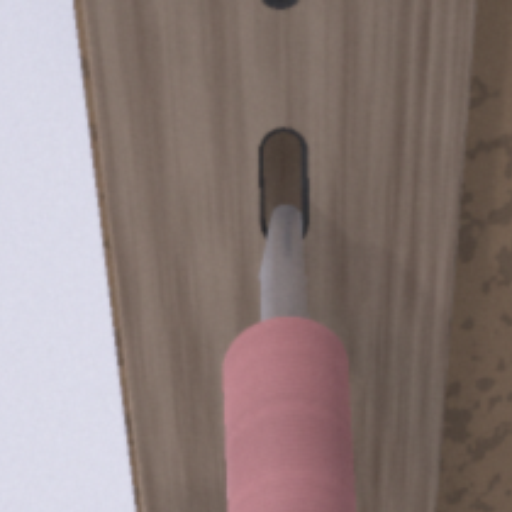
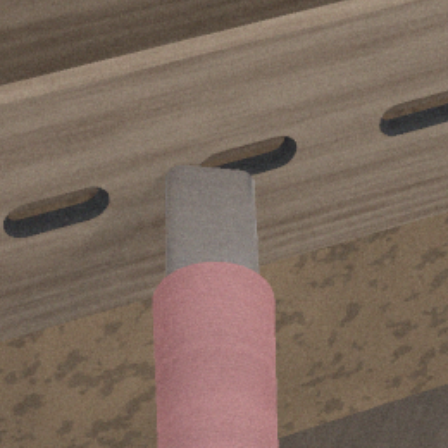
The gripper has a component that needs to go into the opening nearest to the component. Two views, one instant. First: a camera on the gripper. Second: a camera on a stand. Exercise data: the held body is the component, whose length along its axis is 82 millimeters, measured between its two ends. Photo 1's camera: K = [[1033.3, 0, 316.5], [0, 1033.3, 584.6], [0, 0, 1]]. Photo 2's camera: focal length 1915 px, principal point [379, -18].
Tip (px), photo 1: [280, 244]
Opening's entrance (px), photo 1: [284, 189]
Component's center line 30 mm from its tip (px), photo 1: [290, 468]
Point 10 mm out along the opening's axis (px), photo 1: [293, 220]
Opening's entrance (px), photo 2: [247, 160]
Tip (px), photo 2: [209, 177]
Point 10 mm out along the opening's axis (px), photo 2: [280, 224]
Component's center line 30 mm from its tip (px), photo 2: [216, 392]
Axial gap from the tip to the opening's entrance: 1.5 mm
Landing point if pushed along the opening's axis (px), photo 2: [205, 168]
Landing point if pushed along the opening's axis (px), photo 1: [278, 239]
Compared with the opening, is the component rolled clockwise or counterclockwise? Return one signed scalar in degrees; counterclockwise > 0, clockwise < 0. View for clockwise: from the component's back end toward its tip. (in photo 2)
-11
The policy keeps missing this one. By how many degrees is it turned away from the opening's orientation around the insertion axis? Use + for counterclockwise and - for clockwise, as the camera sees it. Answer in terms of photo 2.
-11°
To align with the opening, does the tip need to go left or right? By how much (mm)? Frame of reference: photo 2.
Right, 4.4 mm
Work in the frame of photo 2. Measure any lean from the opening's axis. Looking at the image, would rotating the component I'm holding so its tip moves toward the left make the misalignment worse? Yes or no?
No
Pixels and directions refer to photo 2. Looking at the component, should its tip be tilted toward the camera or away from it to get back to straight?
toward
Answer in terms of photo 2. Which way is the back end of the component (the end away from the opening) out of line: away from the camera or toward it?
Toward it
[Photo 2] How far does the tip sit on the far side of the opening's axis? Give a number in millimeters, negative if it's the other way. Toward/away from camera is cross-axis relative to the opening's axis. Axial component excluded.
-2.0
